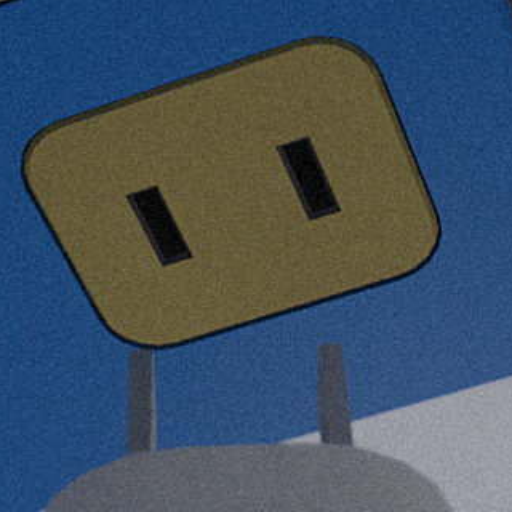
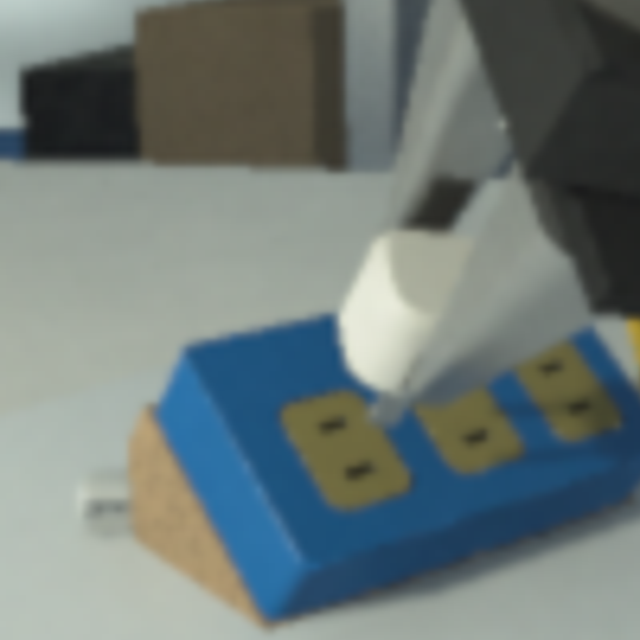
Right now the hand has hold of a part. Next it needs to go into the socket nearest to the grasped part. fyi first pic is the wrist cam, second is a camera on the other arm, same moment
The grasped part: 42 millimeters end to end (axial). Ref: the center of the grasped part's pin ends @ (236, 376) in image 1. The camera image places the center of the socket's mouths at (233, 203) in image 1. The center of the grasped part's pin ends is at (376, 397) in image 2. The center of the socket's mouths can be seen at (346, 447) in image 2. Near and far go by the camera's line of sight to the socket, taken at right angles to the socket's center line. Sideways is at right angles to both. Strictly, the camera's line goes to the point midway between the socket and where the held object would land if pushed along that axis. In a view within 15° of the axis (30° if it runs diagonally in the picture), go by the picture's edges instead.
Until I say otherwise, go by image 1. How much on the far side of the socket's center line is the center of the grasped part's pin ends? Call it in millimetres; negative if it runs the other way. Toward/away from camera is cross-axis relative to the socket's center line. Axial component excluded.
1.0
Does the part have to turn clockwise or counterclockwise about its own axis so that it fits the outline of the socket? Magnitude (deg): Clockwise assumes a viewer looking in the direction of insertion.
21 deg counterclockwise
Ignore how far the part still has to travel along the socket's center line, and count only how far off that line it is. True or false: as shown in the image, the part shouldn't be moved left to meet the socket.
False
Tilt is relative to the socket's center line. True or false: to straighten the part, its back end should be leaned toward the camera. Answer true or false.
true
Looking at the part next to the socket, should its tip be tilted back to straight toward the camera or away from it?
Its tip should be tilted back away from the camera.
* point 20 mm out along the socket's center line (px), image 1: (226, 368)
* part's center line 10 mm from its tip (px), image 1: (241, 487)
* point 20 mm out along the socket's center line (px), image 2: (380, 394)
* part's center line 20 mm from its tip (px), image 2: (408, 341)
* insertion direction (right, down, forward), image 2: [-0.28, 0.57, 0.78]
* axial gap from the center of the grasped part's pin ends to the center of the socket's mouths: 19.7 mm
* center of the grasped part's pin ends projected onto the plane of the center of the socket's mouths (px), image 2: (342, 449)
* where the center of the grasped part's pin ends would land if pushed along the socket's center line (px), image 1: (242, 214)
